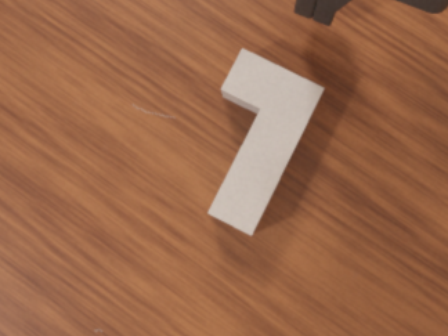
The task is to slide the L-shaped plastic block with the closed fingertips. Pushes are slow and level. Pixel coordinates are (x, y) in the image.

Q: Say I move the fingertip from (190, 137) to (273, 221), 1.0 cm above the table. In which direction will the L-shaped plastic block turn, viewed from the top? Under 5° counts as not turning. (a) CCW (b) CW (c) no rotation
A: a
